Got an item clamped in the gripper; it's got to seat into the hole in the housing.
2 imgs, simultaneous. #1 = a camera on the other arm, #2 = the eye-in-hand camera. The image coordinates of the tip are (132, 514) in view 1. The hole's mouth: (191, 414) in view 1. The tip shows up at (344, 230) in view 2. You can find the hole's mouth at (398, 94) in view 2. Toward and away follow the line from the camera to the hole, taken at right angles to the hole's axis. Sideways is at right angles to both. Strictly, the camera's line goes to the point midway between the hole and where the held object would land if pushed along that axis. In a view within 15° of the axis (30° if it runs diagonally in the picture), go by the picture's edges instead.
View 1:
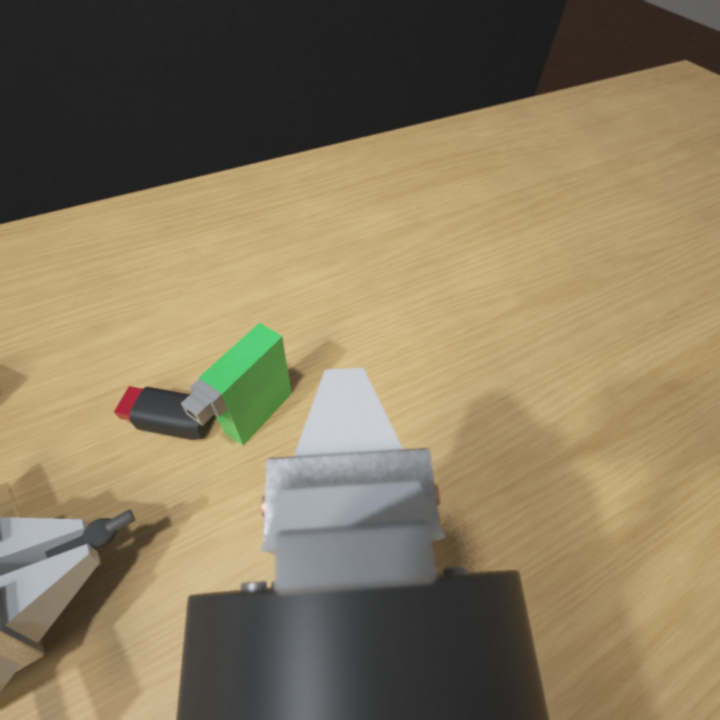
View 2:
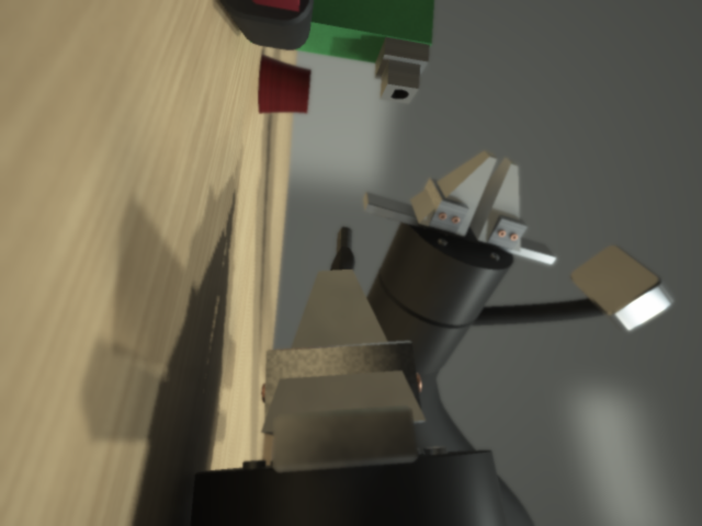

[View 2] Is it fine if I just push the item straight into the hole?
No. Swing the item's back end 2.2° left and 21.9° away from the camera, pivoting on its tip. Turn it 8.2° counterclockwise, as seen from its back end. Shift the item 14.8 mm right and 4.8 mm toward the camera. Then guide it straight in.
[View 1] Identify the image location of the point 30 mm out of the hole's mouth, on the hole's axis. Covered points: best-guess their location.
(138, 465)
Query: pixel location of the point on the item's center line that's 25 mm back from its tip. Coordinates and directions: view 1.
(71, 549)
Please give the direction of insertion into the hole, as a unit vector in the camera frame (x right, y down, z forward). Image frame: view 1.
[0.56, -0.66, 0.50]
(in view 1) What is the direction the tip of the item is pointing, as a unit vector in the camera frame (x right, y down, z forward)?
[0.83, -0.45, 0.33]
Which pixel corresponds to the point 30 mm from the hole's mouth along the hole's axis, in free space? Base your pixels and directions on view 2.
(392, 184)
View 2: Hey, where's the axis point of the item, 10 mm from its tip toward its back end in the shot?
(342, 257)
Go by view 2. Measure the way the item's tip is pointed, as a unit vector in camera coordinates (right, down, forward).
[0.04, -0.90, 0.44]
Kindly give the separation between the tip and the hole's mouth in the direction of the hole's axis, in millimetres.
45.3 mm
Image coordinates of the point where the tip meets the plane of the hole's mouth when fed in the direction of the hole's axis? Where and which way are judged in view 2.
(353, 99)
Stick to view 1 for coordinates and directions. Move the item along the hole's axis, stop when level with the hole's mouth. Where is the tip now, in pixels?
(210, 436)
